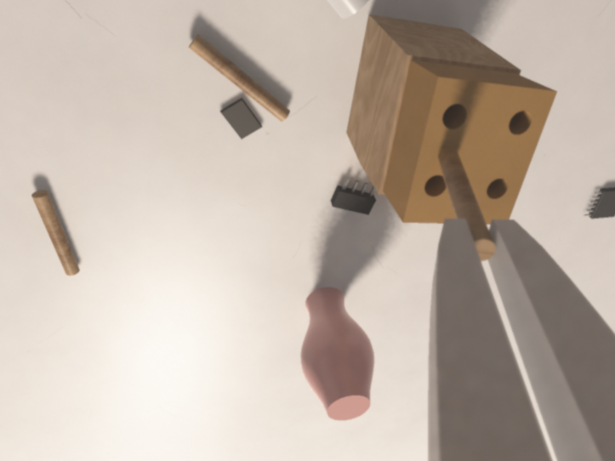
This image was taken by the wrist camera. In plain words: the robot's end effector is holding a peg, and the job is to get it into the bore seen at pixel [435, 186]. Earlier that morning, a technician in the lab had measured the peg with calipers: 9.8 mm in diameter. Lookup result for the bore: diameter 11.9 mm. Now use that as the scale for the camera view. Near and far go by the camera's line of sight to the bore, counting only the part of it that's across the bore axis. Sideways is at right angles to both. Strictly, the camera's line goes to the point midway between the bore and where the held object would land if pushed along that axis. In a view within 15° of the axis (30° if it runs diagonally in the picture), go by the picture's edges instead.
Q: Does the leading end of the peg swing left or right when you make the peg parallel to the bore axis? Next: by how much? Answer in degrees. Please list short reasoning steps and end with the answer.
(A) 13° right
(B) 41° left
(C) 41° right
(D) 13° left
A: Leading end at [448, 156]
50 mm back along its center line: [468, 215]
If it were straight, that would be at [500, 206]
The difference has a component of 29.2 px left
At about 2.66 px/mm, that's 29.2 / 2.66 = 11.0 mm
Its back end leans asin(11.0 / 50) = 13° that way, so its leading end points right
Answer: D

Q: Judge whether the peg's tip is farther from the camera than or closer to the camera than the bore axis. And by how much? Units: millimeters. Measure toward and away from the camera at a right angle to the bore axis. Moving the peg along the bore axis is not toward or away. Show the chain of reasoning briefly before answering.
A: Leading end at [448, 156], bore at [435, 186]
Gap along the axis ≈ 1.4 mm
Pushed straight in, it lands at [446, 155]
Its miss has a component of 14.5 px closer to the camera
Scale that way ≈ 1.69 px/mm
Offset = 14.5 / 1.69 = 8.6 mm
Answer: 8.6 mm closer

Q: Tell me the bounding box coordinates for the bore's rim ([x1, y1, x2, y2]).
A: [424, 175, 447, 196]

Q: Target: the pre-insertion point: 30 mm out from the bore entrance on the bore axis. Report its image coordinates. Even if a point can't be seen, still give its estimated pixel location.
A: [461, 215]

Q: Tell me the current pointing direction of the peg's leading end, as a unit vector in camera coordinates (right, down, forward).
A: [0.01, -0.59, 0.81]

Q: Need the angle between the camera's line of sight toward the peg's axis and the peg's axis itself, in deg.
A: 29

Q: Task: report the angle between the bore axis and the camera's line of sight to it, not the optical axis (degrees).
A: 35

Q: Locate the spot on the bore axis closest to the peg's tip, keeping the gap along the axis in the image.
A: [436, 187]
